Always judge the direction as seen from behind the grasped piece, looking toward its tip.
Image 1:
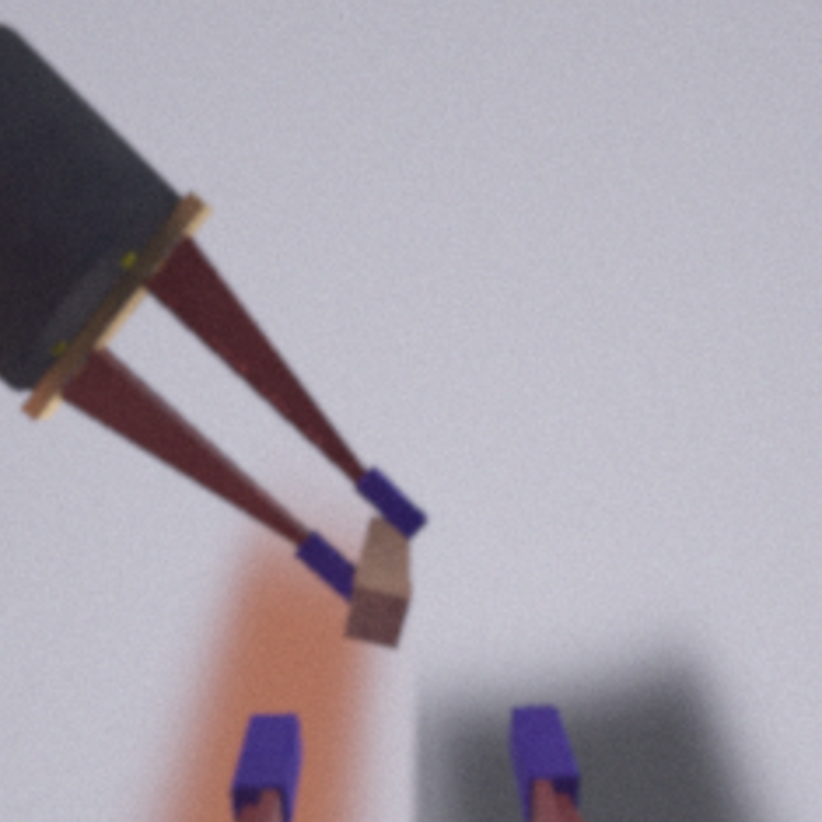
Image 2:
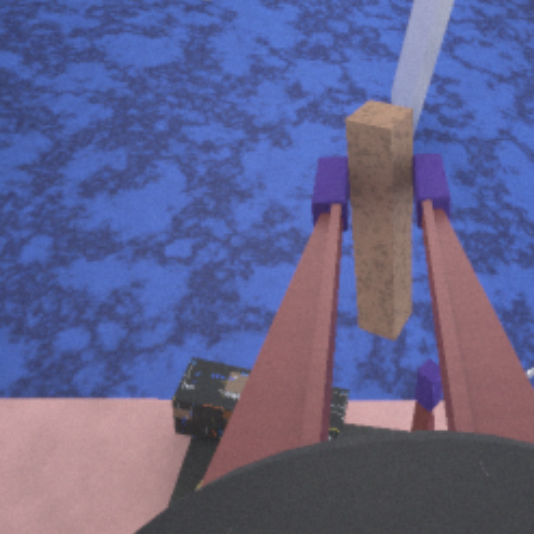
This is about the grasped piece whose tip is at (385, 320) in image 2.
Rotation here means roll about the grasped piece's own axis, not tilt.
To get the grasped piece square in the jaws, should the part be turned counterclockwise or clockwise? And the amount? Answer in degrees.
Counterclockwise, 28°
